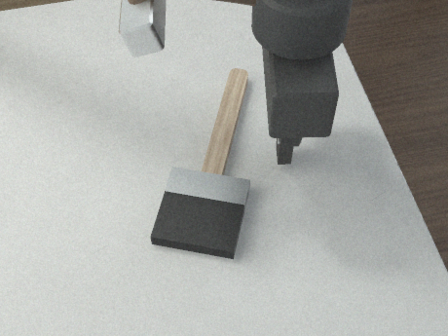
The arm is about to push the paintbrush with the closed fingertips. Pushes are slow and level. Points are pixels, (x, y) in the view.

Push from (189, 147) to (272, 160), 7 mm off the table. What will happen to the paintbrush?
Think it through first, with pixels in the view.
In the view, it goes mostly right.
The center of mass is at (211, 178).
The push's line passes above the center of mass.
Pushing right, above the center of mass, turns it clockwise.
Answer: It slides, and turns clockwise by about 40° (seen from above).
